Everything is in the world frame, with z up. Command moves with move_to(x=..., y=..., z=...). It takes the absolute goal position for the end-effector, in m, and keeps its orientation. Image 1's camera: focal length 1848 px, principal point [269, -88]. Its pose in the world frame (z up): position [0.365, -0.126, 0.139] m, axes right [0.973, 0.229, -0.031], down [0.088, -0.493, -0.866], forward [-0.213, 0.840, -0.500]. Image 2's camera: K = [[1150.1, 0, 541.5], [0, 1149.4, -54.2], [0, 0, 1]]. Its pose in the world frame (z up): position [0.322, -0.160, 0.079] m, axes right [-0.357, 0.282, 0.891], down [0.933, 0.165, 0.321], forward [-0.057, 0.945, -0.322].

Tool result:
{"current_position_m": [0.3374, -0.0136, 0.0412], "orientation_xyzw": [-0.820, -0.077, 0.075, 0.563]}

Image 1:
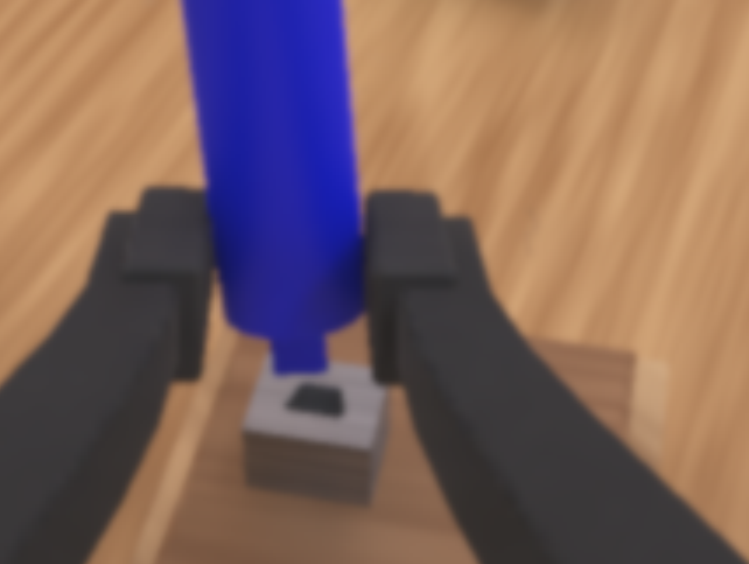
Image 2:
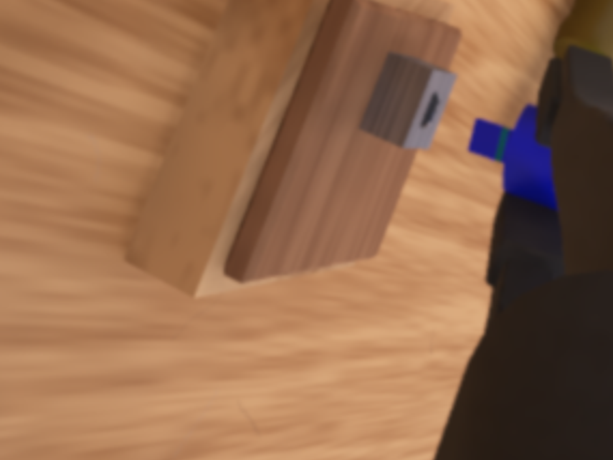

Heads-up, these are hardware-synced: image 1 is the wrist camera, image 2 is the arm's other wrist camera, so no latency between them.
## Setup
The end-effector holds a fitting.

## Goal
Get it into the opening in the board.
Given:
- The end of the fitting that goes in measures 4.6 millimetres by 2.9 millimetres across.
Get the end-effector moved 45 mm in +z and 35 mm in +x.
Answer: move_to(x=0.3724, y=-0.0136, z=0.0862)
